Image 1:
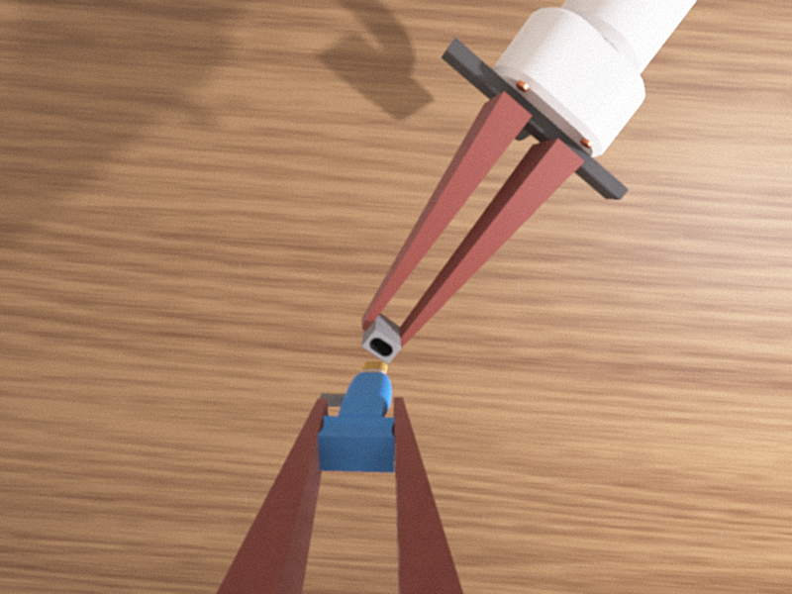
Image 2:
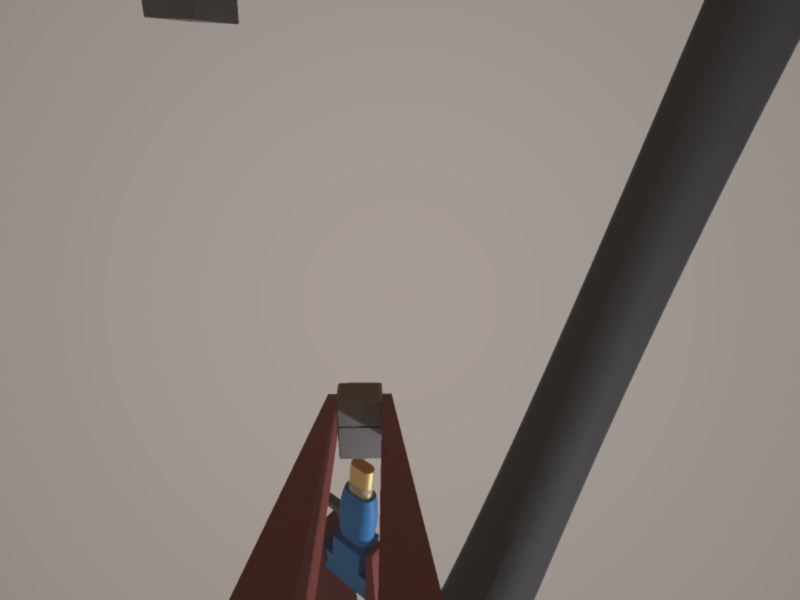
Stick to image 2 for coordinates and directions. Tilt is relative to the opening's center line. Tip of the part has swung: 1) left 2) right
2
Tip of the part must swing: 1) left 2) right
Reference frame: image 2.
1
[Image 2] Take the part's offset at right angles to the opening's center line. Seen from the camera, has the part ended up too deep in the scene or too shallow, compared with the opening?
Too deep
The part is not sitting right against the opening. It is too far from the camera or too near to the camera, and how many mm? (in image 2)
Too far from the camera, by 4 mm.
